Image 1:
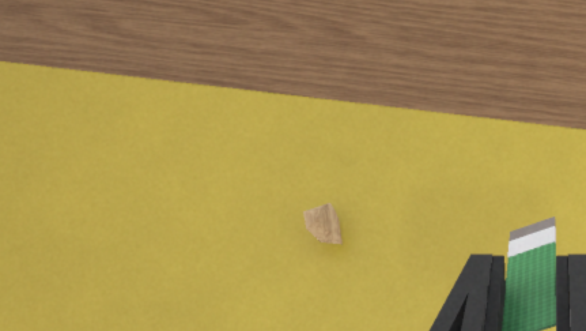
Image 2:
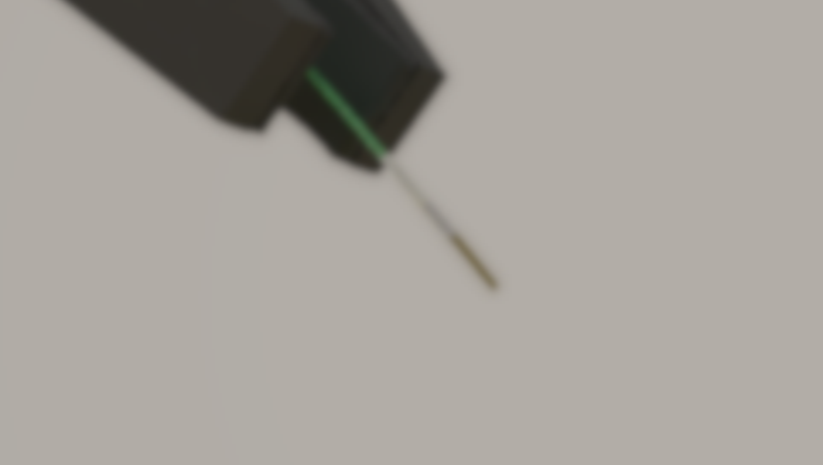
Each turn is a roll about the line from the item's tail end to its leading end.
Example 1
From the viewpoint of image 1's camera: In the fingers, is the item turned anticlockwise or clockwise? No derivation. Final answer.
Anticlockwise
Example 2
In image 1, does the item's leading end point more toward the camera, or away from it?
Away
